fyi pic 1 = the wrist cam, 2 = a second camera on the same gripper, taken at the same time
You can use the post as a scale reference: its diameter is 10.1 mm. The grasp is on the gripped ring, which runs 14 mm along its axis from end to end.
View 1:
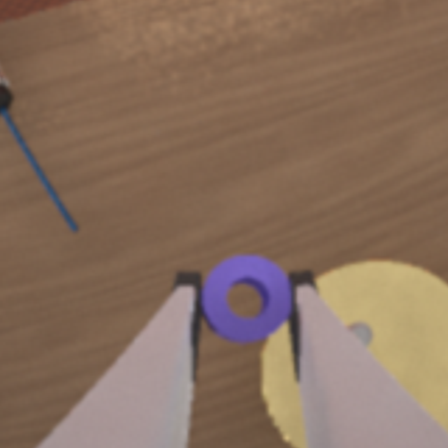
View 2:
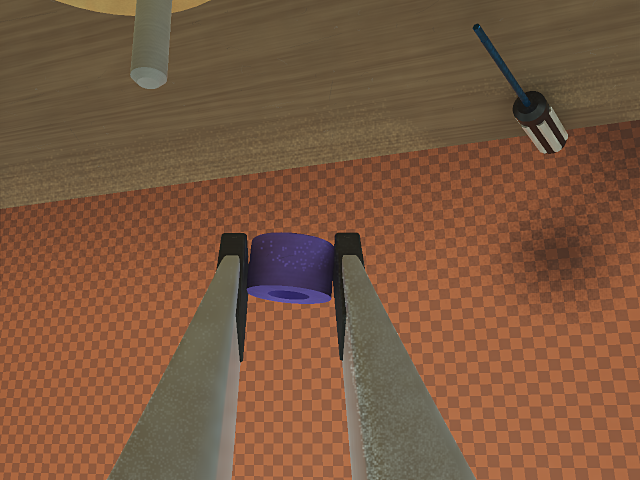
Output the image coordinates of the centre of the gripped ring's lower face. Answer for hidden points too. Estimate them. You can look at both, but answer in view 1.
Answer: (241, 303)
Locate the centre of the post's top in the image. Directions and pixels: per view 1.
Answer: (360, 335)
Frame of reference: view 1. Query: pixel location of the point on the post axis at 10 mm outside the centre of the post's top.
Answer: (365, 333)
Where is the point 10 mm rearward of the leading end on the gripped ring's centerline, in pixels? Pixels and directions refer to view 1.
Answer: (246, 299)
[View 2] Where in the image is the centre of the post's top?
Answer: (148, 83)
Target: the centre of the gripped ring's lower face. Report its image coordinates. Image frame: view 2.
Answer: (293, 245)
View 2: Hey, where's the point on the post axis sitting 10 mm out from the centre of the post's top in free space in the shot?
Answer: (145, 114)
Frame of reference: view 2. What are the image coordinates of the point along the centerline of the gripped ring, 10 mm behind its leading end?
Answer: (290, 279)
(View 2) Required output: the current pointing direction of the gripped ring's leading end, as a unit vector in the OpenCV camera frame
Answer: [0.08, -0.95, 0.29]
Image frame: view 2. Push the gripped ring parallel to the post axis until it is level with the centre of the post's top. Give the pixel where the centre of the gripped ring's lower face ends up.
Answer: (292, 99)
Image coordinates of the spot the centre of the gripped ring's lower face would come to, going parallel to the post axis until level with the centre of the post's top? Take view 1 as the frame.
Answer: (241, 316)
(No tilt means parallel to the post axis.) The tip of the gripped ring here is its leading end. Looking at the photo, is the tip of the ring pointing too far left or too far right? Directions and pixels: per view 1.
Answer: It's pointing too far left.
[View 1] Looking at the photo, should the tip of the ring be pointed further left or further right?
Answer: It should be pointed further right.
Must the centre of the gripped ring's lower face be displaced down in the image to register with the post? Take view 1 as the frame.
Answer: Yes
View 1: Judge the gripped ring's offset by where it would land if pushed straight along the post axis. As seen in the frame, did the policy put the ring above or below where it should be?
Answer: Above
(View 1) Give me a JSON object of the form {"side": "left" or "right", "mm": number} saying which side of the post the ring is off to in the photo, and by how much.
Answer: {"side": "left", "mm": 41.1}
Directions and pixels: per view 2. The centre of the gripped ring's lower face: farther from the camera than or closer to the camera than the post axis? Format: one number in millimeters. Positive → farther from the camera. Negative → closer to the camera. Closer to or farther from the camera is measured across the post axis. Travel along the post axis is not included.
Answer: 2.6
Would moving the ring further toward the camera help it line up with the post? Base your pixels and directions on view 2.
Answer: Yes
